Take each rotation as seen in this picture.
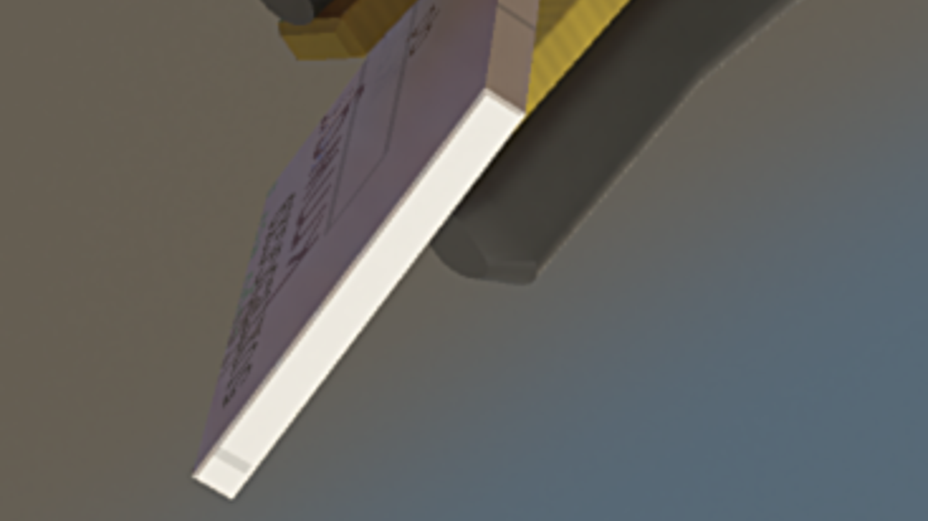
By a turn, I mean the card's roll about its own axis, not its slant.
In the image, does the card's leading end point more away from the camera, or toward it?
toward
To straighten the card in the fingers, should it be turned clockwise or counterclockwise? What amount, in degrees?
clockwise, 26°
